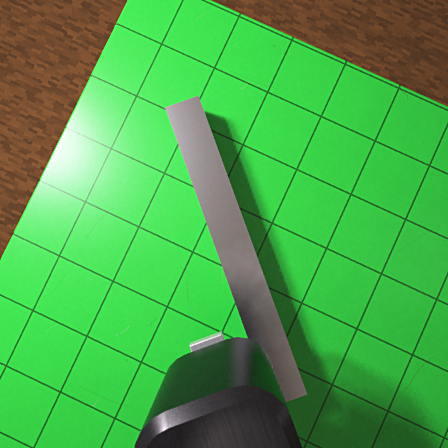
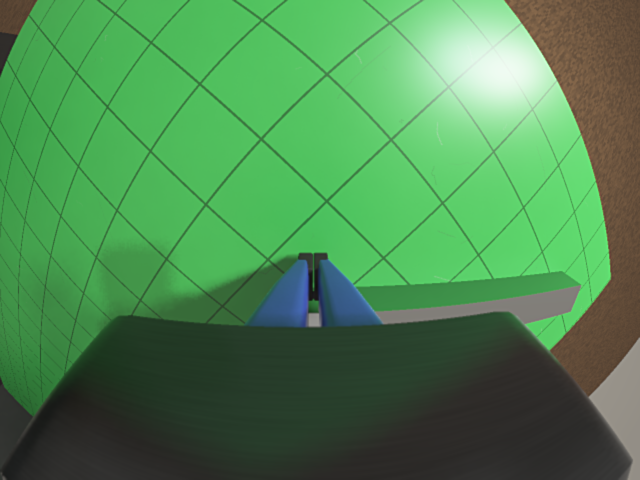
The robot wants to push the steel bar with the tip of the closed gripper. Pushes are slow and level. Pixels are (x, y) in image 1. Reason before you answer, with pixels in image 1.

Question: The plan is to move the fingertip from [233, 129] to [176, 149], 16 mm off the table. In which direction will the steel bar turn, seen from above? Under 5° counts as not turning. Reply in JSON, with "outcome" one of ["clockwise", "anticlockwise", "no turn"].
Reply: Center of mass: [234, 247]
Looking along the push, its line passes 85 mm right of the center of mass.
Pushing on the right turns it counterclockwise.
Answer: {"outcome": "anticlockwise"}
